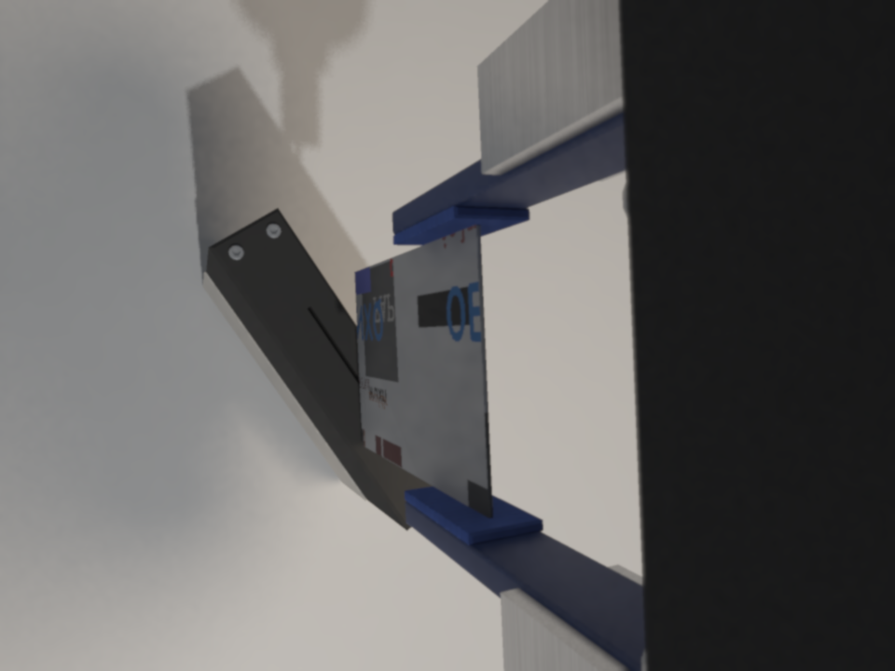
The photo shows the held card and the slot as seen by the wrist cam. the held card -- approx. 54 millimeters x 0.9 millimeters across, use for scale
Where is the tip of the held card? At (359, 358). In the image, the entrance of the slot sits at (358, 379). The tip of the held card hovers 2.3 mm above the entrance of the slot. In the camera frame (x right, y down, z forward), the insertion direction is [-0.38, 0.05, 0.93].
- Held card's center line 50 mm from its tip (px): (416, 364)
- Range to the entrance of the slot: 19.6 cm
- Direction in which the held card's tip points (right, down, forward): [-0.40, 0.01, 0.92]
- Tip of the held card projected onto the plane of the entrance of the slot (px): (357, 358)
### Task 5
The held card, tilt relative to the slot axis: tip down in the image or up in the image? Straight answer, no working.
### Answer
Up
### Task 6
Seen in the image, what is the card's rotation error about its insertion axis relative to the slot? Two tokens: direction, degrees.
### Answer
clockwise 31
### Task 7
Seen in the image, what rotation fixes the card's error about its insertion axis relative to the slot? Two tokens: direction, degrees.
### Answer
anticlockwise 31
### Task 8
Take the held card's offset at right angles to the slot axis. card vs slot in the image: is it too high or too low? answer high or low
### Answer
high
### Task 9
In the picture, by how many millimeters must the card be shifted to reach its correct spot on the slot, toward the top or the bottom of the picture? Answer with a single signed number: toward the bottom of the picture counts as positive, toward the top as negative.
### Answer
+7 mm
